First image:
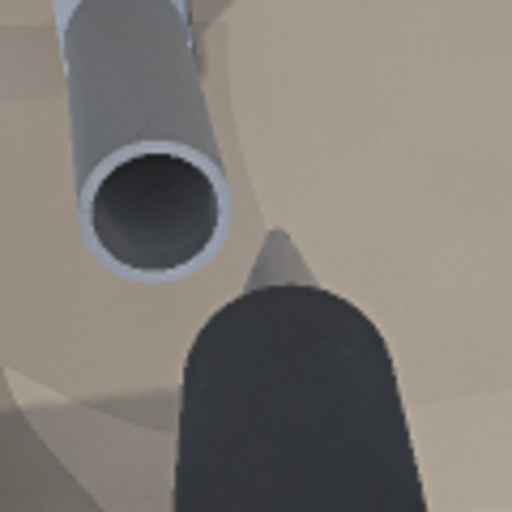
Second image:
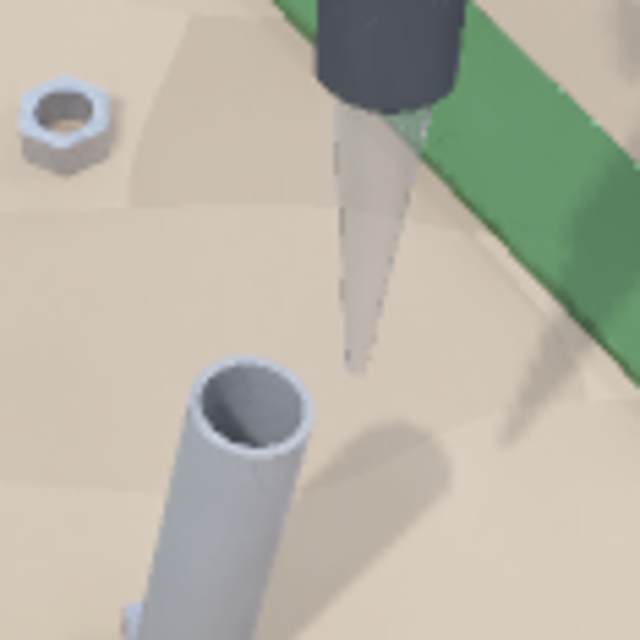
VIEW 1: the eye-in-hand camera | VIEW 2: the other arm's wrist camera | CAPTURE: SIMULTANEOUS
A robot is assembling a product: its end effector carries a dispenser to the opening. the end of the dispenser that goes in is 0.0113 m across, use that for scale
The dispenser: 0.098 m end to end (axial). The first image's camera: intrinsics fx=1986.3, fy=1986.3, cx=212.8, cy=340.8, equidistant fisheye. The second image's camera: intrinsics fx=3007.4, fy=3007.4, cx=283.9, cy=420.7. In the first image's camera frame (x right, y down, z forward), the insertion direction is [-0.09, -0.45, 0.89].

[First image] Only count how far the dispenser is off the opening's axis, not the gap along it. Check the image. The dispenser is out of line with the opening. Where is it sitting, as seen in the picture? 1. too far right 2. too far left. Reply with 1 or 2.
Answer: 1
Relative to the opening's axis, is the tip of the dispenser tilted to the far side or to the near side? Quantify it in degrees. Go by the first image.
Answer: Far side, 11 degrees
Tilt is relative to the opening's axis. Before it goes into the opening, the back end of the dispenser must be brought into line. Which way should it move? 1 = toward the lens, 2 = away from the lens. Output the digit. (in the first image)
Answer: 2
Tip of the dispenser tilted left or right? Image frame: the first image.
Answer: Right
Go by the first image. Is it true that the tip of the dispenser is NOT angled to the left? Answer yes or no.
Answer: yes
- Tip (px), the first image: x=277, y=240
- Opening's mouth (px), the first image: x=155, y=212
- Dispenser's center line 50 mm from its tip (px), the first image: x=291, y=424
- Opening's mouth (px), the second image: x=252, y=405
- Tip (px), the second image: x=355, y=369
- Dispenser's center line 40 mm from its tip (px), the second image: x=384, y=84
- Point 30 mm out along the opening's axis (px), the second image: x=294, y=235
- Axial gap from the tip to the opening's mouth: 8 mm
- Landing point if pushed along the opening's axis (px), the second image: x=342, y=413
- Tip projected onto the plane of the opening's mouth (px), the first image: x=266, y=205
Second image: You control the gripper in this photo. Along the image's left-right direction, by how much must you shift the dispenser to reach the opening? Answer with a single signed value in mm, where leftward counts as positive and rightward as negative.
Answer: +10 mm
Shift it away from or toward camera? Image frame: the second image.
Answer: Toward
